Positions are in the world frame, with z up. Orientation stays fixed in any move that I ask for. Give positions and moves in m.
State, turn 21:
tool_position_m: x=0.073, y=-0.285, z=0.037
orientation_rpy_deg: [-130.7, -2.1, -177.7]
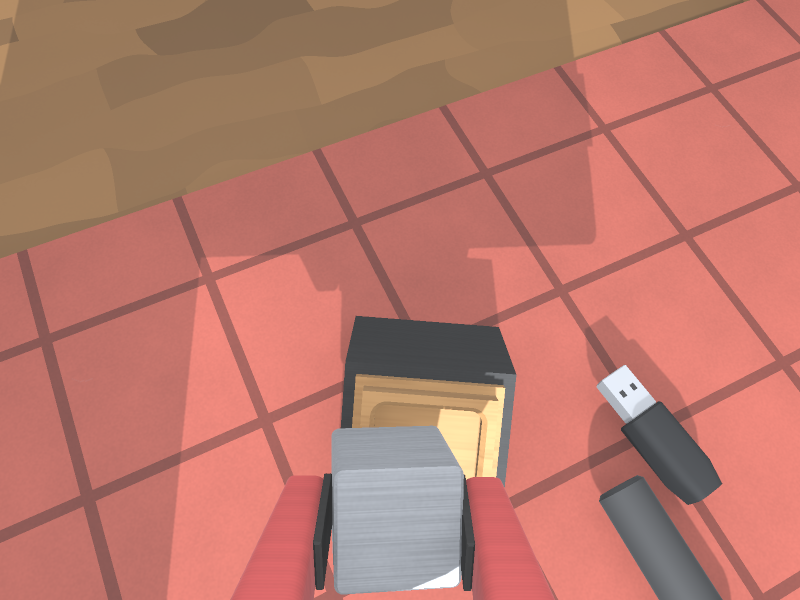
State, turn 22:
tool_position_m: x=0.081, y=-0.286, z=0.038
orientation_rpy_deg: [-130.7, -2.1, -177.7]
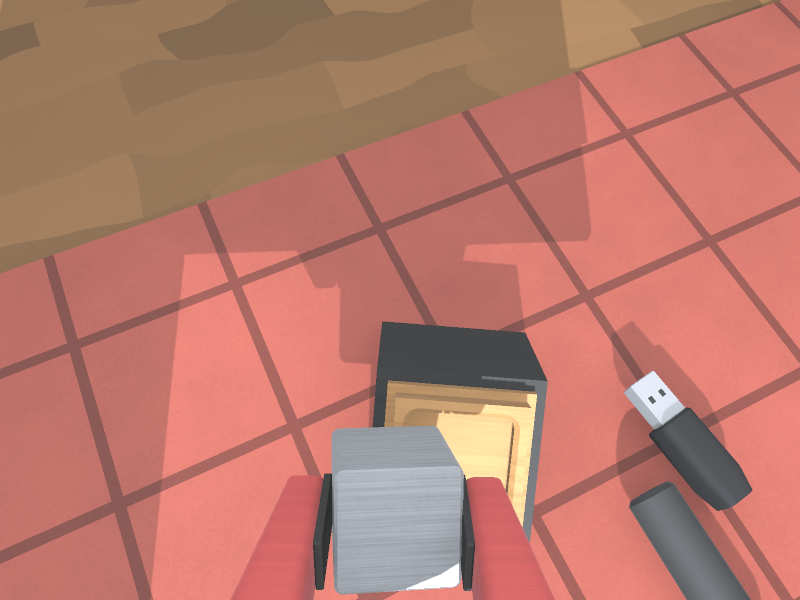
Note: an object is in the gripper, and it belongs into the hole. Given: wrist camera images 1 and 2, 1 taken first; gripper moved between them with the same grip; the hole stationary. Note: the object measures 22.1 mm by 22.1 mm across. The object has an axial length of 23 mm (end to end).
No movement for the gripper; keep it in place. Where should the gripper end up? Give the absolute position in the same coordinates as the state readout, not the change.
x=0.081, y=-0.286, z=0.038
